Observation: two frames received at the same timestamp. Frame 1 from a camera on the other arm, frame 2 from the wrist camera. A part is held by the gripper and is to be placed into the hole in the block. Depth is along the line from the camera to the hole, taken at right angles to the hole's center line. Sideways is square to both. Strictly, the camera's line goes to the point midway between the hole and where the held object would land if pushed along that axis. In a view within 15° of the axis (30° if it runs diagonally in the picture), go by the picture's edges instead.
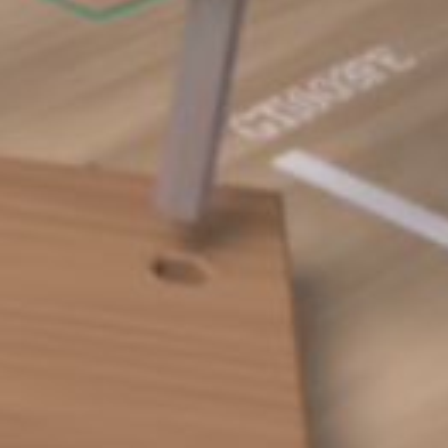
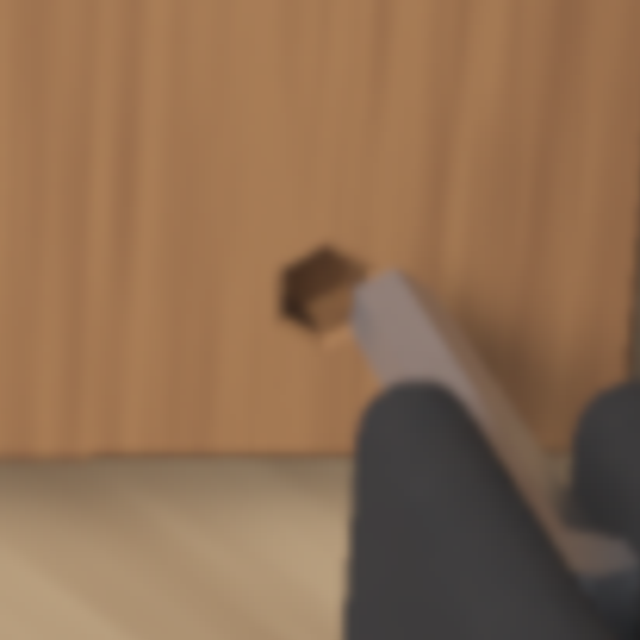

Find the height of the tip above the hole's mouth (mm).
6 mm

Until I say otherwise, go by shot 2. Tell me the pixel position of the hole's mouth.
(327, 296)

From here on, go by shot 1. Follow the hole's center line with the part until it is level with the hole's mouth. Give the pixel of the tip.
(171, 252)

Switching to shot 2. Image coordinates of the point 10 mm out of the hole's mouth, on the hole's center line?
(354, 345)

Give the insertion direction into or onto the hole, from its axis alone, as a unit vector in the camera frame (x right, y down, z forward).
[0.02, -0.31, 0.95]

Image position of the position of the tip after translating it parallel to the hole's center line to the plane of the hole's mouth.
(373, 281)

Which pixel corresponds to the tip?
(390, 308)

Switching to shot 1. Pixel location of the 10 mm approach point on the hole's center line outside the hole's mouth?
(197, 194)

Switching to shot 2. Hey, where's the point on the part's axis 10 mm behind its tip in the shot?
(419, 355)

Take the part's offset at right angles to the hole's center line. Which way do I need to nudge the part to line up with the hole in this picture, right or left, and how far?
Left, 3 mm

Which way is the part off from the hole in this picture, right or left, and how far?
Right, 3 mm

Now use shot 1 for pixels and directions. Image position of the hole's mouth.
(181, 268)

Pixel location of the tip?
(180, 210)

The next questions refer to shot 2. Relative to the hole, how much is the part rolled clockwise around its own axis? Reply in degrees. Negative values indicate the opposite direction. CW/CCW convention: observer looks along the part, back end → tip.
+1
